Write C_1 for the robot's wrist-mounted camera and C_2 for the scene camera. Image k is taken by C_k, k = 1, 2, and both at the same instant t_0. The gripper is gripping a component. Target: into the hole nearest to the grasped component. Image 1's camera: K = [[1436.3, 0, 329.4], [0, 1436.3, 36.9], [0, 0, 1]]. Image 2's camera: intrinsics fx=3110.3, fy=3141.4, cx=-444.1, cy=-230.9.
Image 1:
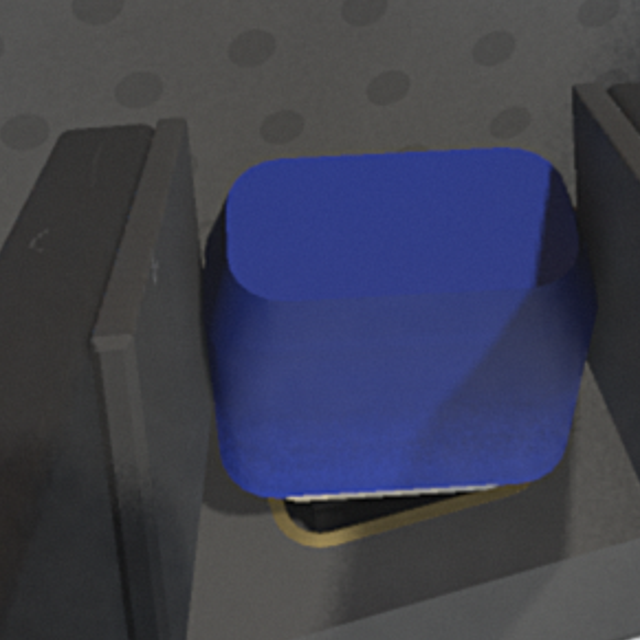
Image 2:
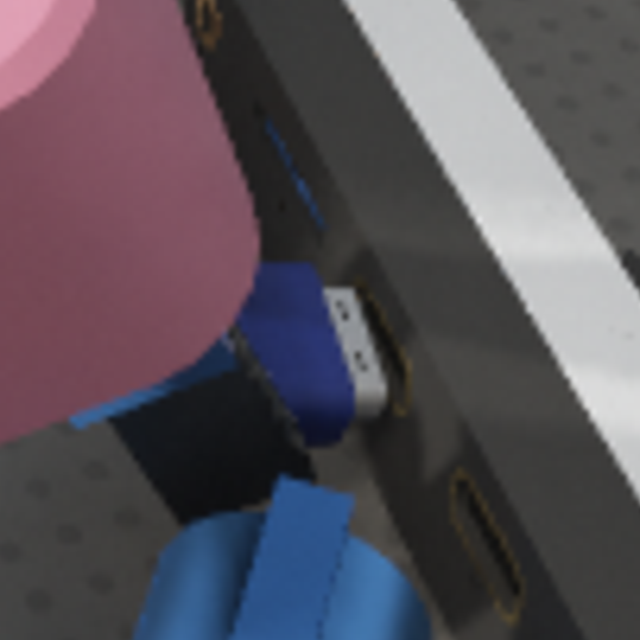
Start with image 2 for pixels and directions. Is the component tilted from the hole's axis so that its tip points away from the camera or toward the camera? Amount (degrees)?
Away, 2°
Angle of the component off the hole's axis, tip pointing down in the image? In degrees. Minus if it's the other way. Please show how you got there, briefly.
Tip at [362, 351]
10 mm back along its center line: [298, 353]
If it were straight, that would be at [297, 359]
The difference has a component of 5.9 px up in the image
At about 7.03 px/mm, that's 5.9 / 7.03 = 0.8 mm
Its back end leans asin(0.8 / 10) = 5° that way, so its tip points down in the image
Answer: +5
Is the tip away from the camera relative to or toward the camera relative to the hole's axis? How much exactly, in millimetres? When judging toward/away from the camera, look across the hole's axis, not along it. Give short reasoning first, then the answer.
Image 2: tip at [362, 351], hole at [380, 345]
Image 1: tip at [388, 450], hole at [402, 463]
Let g be the gap along the axis, d the offset away from image 2's camera, and s the offset downward in image 2
s ≈ 0.6 mm
In image 2 it looks 2.7 mm out along the axis: 0.93 g + 0.36 d = 2.7
In image 1 it looks 1.0 mm out along the axis: 0.53 g + 0.75 d + 0.4 s = 1.0
Solving: g = 3.5 mm, d = -1.4 mm
Answer: Toward, 1.4 mm
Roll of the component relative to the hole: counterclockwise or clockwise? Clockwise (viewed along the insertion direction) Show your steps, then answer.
Across its tip, its midline runs from [343, 294] to [382, 410]
Matched to the hole, that would run from [339, 303] to [386, 401]
So it's rolled about 12° clockwise
Answer: Clockwise
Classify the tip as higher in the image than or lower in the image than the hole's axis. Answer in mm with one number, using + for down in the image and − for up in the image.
+0.6
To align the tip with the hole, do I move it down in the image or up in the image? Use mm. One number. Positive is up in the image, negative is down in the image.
+0.6
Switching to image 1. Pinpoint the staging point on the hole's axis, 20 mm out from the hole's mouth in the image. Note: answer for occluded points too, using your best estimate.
[396, 314]
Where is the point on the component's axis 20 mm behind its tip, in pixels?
[395, 313]
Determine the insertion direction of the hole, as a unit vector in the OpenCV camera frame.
[0.06, 0.75, 0.66]
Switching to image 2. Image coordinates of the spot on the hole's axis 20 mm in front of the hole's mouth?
[250, 361]
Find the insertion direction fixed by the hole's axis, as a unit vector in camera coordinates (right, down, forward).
[0.99, -0.09, 0.13]
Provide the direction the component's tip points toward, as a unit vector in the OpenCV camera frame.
[0.99, 0.00, 0.16]
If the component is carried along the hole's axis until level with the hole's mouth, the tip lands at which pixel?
[384, 349]
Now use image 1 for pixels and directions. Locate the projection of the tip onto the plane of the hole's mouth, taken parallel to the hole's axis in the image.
[390, 473]
